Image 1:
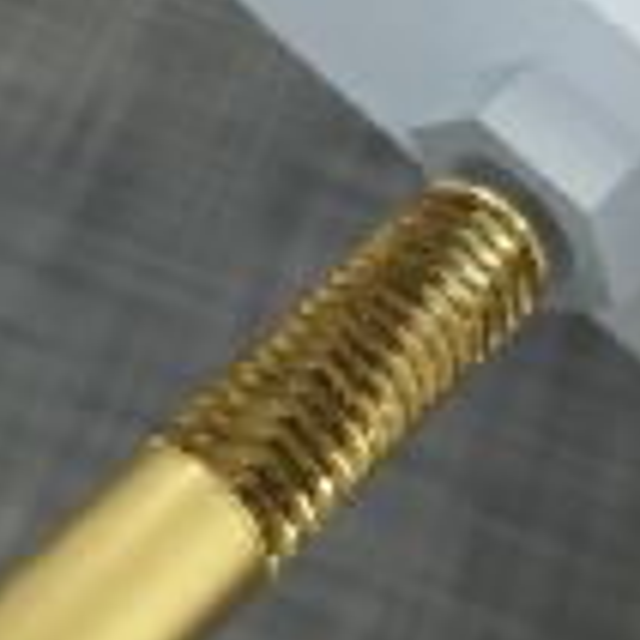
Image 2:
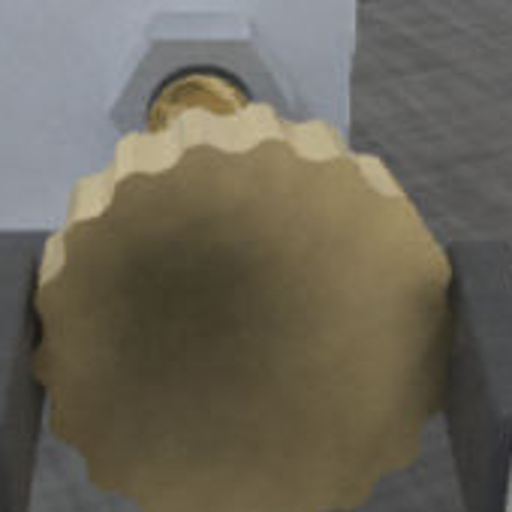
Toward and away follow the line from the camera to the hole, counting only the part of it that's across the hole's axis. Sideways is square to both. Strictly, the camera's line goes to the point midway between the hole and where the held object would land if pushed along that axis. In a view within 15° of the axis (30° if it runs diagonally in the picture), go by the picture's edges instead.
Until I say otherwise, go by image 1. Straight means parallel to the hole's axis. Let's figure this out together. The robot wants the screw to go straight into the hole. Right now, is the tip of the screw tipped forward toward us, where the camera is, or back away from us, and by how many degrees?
Back away from us, 14 degrees.
